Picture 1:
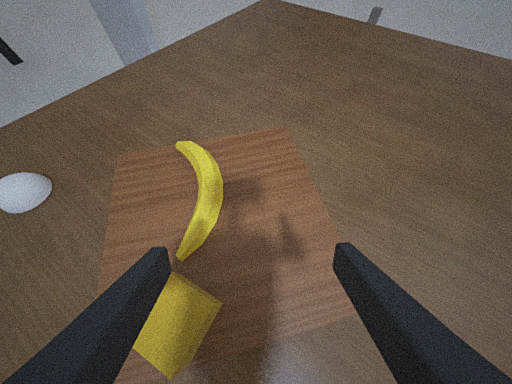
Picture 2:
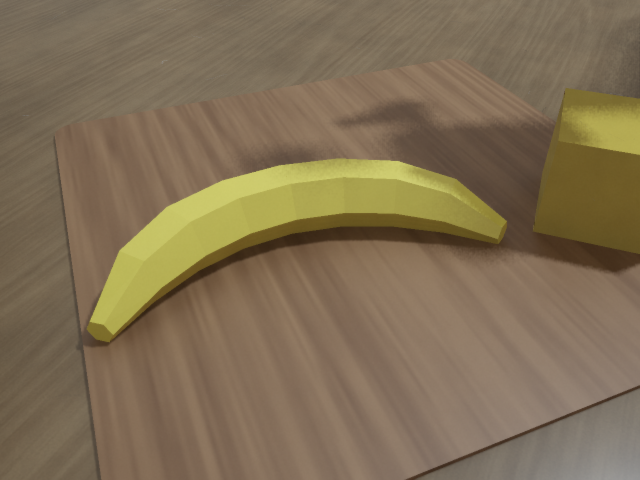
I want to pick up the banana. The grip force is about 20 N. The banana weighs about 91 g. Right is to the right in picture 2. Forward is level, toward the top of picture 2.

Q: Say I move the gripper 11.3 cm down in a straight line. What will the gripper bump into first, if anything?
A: The block
